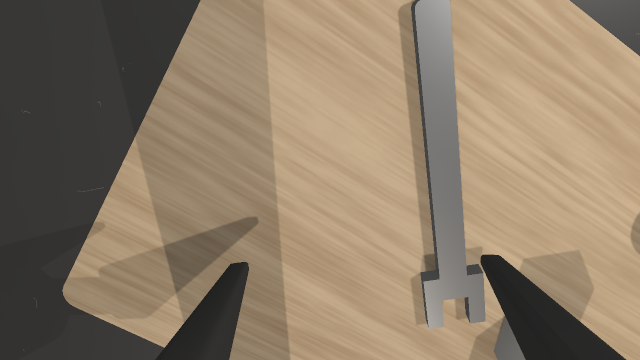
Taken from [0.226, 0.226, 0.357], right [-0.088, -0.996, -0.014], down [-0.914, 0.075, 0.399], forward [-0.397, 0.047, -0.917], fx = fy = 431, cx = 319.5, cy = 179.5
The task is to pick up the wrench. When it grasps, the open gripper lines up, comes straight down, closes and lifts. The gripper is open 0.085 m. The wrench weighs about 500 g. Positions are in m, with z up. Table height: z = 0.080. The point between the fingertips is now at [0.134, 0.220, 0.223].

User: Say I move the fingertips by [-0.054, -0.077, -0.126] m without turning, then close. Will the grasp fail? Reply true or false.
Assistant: true
